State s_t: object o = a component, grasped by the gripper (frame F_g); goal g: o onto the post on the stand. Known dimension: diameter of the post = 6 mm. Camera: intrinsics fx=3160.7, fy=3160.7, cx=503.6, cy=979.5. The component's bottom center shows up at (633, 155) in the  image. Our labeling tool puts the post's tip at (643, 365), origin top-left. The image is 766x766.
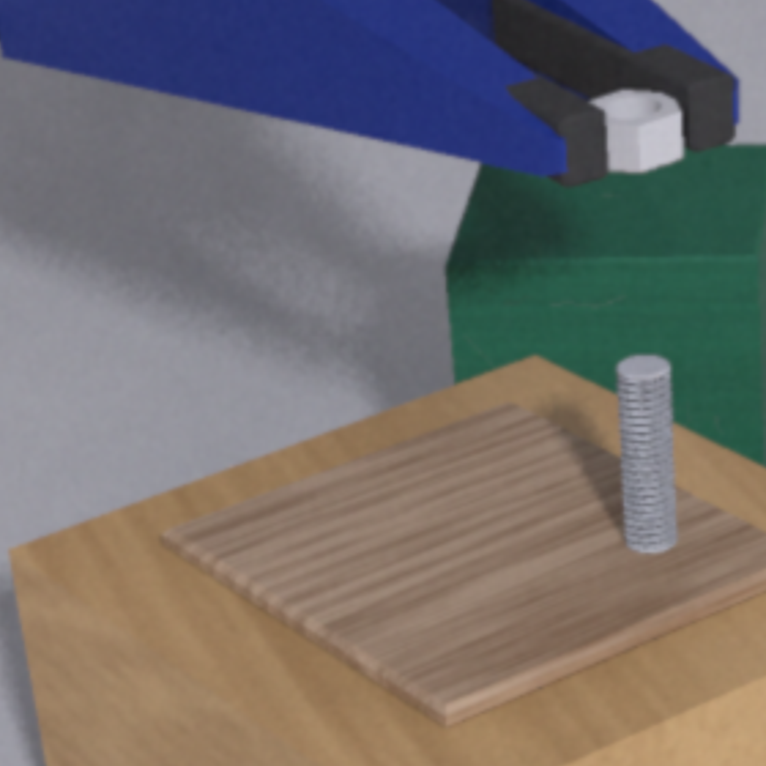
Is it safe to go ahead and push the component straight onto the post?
Yes. It's lined up and straight, so push it straight on.

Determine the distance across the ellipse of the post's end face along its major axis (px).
53 px

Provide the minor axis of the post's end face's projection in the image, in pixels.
22 px

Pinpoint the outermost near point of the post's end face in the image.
(643, 376)

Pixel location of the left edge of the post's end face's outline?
(616, 367)

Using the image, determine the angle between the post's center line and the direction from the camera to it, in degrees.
66.0°

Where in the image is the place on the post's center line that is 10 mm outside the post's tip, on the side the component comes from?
(638, 278)

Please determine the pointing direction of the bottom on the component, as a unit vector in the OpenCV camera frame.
[0.07, 0.82, 0.57]

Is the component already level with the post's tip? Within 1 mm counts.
No

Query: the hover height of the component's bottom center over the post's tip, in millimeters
23.6 mm

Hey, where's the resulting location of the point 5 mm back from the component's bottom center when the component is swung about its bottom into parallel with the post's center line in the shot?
(631, 108)

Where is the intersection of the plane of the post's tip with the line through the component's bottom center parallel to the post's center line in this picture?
(643, 365)

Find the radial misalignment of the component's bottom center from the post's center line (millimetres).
0.0 mm
